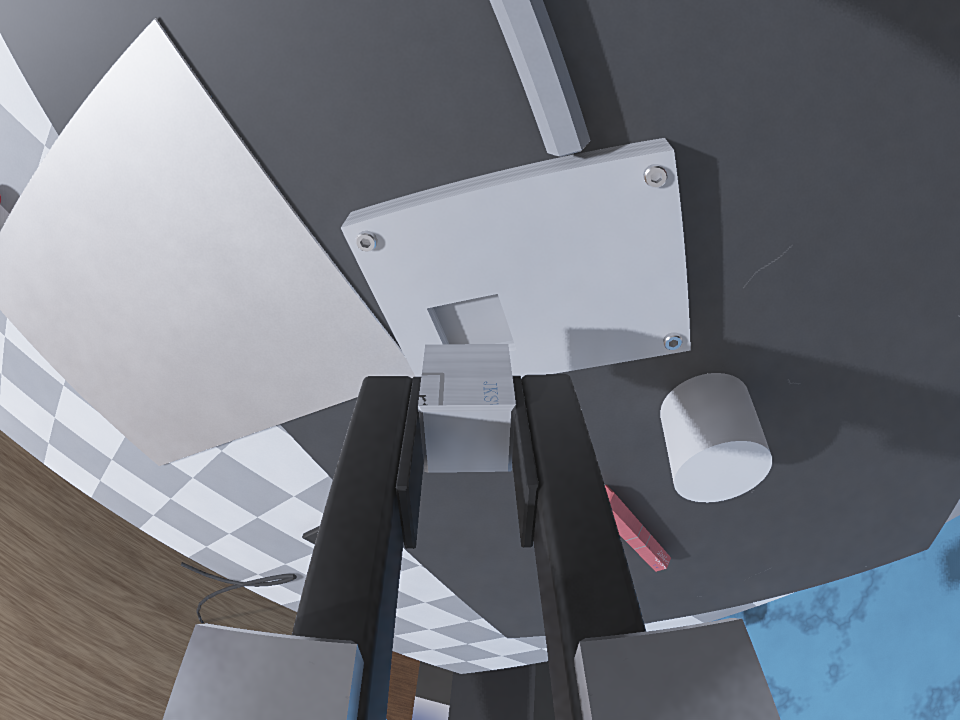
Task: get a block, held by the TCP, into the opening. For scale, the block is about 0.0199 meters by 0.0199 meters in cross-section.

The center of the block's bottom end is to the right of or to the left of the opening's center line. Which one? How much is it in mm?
right, 0.3 mm

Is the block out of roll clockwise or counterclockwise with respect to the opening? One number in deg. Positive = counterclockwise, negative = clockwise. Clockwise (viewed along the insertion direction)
-17

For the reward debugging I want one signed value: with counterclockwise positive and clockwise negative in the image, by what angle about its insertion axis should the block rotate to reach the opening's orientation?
17°

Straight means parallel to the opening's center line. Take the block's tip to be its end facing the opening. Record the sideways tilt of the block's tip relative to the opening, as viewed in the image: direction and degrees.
Left, 5°

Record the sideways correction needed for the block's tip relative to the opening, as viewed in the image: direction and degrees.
Right, 5°

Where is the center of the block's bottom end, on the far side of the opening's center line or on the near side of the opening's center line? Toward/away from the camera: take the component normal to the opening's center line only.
near side

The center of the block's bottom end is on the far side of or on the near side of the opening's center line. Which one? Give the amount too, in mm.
near side, 3.6 mm

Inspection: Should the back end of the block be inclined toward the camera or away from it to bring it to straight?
The back end should be inclined 8° away from the camera.

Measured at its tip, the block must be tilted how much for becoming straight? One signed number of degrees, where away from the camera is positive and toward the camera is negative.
-8°
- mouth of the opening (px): (472, 329)
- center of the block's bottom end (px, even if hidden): (467, 375)
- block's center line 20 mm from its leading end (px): (467, 429)
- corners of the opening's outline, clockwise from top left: (426, 308), (497, 293), (516, 350), (450, 361)
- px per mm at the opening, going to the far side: 2.7
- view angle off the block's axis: 36°
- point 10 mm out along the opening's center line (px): (469, 352)
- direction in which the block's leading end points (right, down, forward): [-0.02, -0.57, 0.82]
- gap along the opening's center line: 22.7 mm
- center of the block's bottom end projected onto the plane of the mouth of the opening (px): (474, 320)
